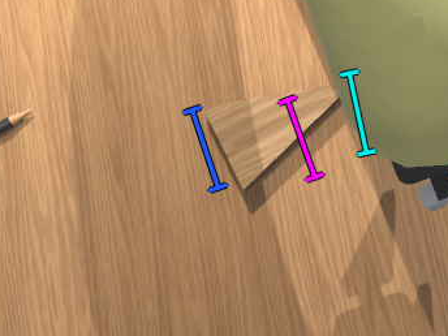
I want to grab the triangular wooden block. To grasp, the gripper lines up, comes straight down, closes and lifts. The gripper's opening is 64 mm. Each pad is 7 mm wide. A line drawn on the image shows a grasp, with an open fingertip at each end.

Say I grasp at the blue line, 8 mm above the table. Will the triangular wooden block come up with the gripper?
No
